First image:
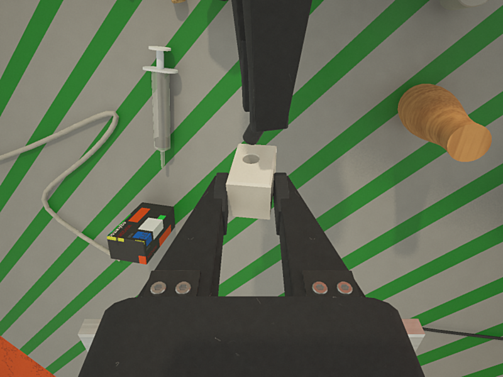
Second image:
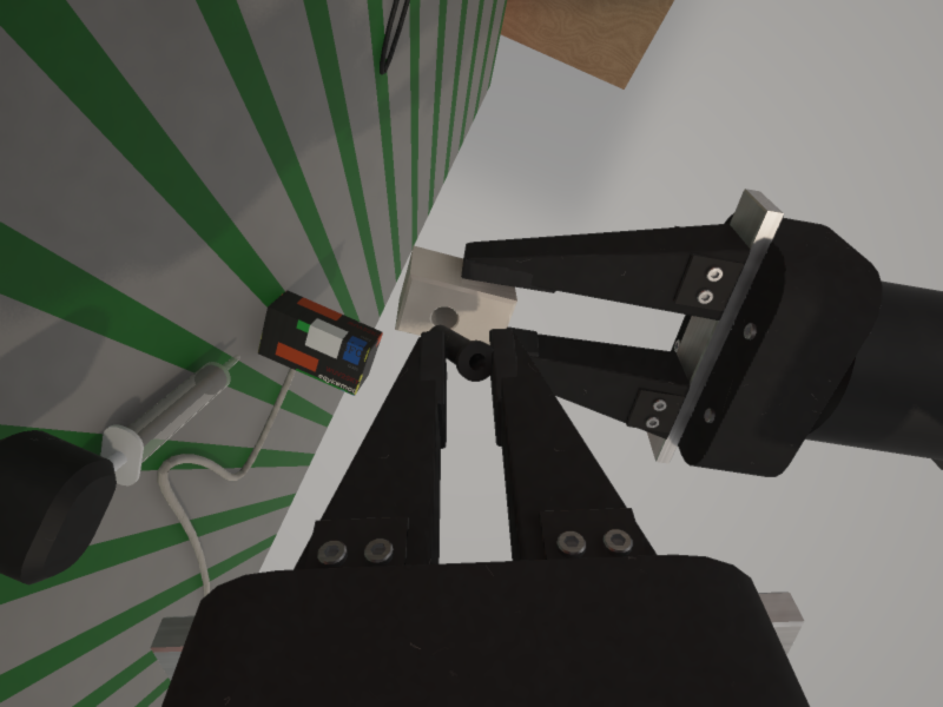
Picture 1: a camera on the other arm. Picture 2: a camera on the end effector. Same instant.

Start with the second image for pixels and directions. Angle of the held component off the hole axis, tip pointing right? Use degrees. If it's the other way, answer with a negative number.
-18

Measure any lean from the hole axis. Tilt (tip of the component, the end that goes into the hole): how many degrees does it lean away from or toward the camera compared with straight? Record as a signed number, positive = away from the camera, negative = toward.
22°

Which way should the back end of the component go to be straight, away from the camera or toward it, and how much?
Away from the camera, 22 degrees.
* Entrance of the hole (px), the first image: (251, 158)
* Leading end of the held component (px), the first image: (250, 138)
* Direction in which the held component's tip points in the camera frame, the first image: [-0.37, 0.50, 0.78]
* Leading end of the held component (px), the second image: (439, 337)
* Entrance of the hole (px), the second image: (444, 318)
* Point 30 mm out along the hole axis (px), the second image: (443, 372)
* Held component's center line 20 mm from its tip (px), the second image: (460, 351)
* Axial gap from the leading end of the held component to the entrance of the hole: 11.1 mm
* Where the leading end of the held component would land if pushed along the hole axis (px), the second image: (439, 319)
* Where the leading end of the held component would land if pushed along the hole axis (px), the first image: (250, 156)

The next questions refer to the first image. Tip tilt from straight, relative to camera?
17° away from the camera.

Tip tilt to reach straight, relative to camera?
17° toward the camera.
